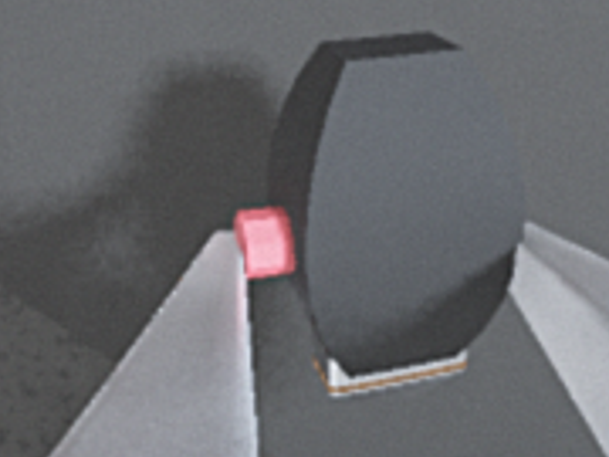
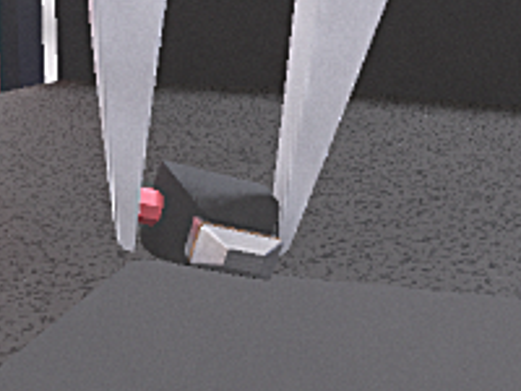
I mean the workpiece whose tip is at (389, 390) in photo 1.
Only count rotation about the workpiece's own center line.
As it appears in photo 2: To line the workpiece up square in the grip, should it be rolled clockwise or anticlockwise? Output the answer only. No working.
Anticlockwise
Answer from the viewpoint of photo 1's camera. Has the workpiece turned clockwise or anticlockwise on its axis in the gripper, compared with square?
Anticlockwise
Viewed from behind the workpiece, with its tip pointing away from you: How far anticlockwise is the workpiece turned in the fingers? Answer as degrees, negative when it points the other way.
+10
